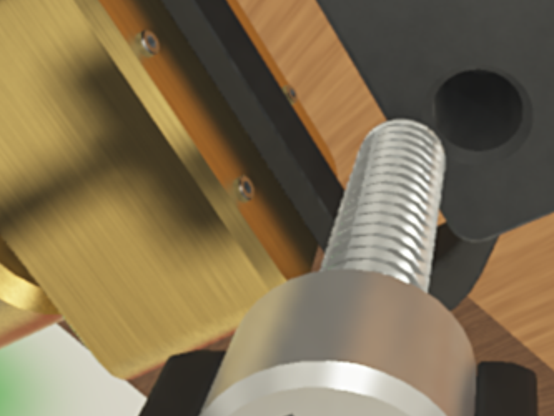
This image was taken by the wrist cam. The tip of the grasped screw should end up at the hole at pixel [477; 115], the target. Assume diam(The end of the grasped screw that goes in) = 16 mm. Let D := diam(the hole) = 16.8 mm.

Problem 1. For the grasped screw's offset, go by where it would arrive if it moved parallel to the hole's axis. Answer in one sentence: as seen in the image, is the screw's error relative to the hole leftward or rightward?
Its error is leftward.
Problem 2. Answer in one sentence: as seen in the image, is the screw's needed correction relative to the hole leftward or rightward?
Its needed correction is rightward.
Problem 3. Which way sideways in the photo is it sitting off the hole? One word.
left
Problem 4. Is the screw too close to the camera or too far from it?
Too far
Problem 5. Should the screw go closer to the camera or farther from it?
Closer
